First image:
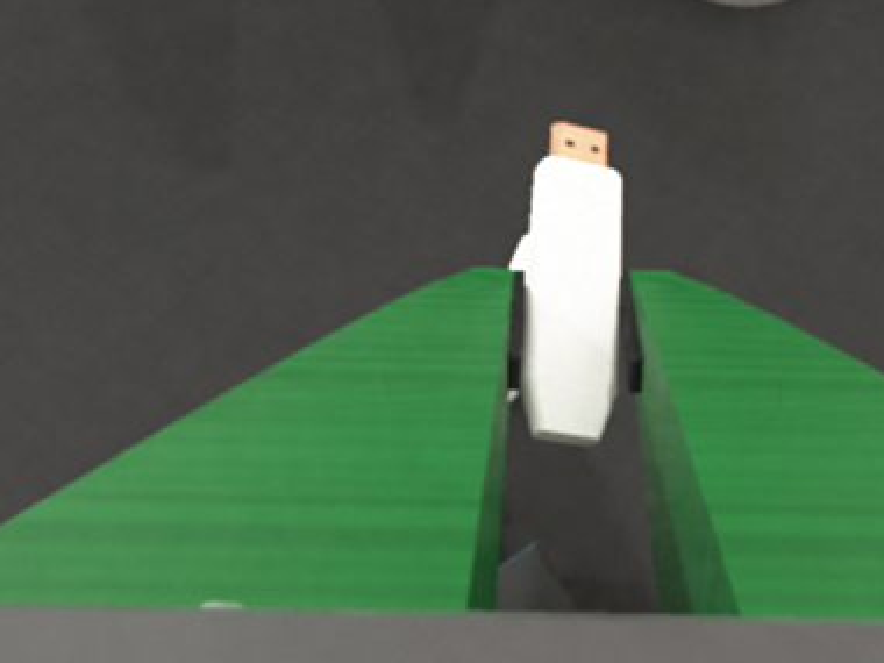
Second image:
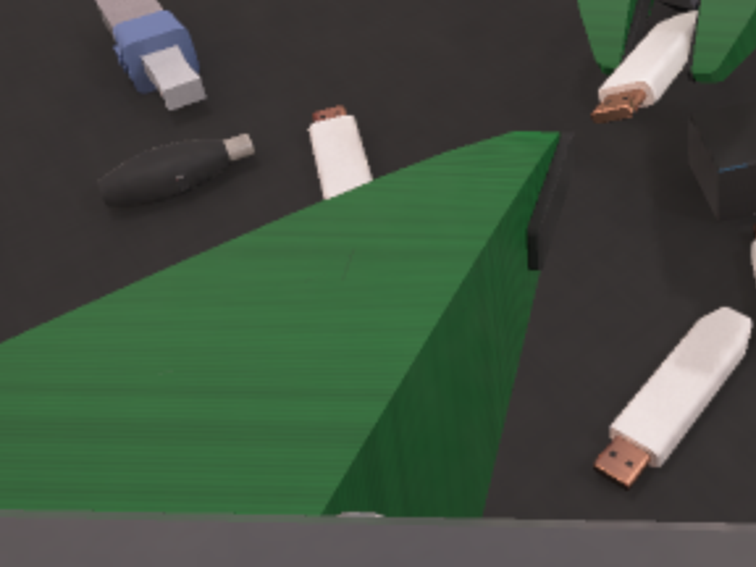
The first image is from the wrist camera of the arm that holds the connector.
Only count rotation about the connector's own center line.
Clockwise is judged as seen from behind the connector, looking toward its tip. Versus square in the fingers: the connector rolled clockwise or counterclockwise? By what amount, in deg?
clockwise, 17°
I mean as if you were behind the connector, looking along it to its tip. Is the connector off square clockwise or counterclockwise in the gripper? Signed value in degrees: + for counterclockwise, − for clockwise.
-17
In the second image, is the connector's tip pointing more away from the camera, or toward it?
toward
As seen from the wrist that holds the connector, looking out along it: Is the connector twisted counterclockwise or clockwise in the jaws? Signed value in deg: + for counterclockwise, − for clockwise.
-17
